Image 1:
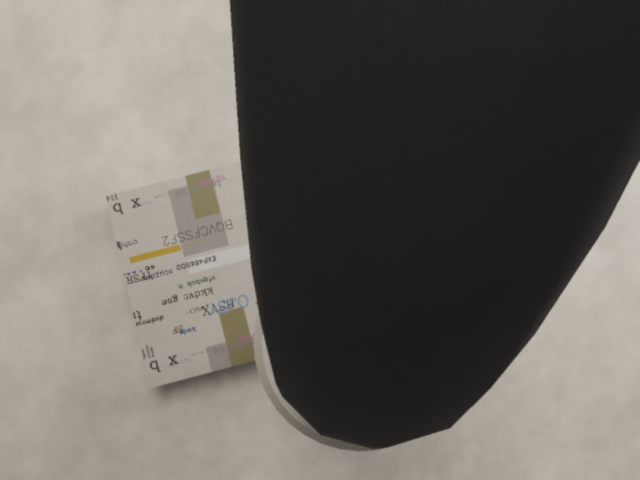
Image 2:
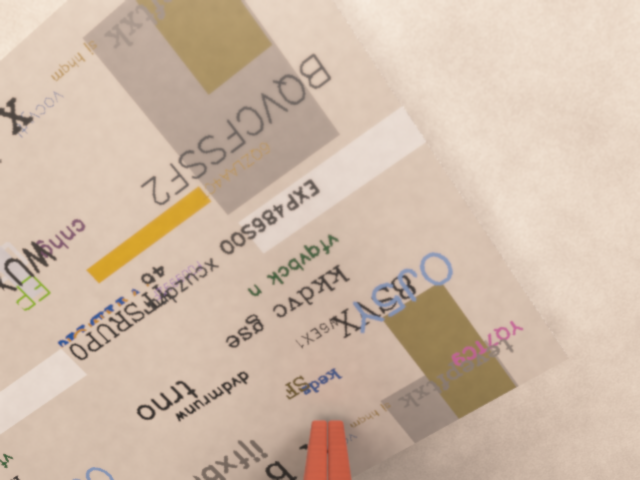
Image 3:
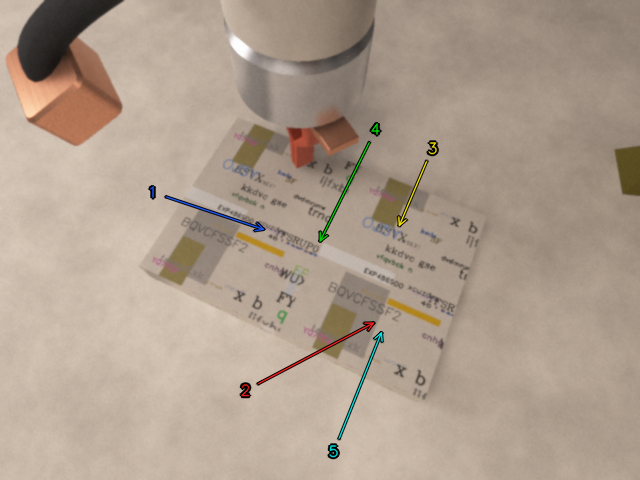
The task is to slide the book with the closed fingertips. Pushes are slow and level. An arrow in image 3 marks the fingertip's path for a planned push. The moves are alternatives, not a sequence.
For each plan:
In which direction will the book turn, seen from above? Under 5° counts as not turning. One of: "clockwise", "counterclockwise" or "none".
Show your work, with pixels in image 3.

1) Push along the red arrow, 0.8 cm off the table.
Center of mass: [318, 246]
Path: [258, 383] to [373, 323]
Looking along the push, its line passes 6.4 cm right of the center of mass.
Pushing on the right turns it counterclockwise.
Answer: counterclockwise

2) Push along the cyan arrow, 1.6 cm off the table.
Center of mass: [318, 246]
Path: [339, 438] to [381, 332]
Looking along the push, its line passes 6.2 cm right of the center of mass.
Pushing on the right turns it counterclockwise.
Answer: counterclockwise
